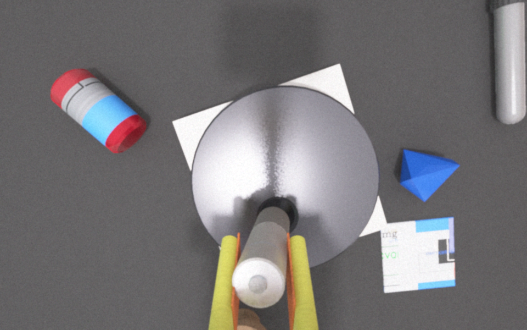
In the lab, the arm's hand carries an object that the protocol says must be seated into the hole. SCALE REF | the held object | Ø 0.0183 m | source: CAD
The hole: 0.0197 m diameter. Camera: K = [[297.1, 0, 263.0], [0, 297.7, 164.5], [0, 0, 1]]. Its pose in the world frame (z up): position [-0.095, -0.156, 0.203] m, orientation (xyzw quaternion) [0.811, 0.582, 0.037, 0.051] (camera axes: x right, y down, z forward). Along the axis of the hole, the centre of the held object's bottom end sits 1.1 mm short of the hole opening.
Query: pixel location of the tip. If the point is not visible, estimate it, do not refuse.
(273, 222)

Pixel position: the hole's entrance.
(277, 217)

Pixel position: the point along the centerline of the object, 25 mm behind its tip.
(269, 239)

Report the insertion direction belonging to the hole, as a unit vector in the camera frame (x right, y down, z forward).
[0.00, -0.13, 0.99]

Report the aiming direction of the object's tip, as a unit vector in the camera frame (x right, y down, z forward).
[0.11, -0.13, 0.99]

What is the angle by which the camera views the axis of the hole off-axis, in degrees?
17

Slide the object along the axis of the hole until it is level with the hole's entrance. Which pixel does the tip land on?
(273, 222)

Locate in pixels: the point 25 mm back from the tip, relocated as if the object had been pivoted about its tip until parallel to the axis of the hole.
(274, 239)

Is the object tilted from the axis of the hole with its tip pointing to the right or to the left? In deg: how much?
6 deg right

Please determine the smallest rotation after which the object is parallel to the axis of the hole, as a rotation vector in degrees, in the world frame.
[-6, 2, 0]

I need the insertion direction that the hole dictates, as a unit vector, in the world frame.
[0.00, 0.00, -1.00]

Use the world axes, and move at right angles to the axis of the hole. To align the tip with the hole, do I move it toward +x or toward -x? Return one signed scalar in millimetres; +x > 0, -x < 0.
-1.9

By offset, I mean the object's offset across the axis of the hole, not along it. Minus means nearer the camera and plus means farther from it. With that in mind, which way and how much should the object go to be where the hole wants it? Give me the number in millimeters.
-2.5 mm
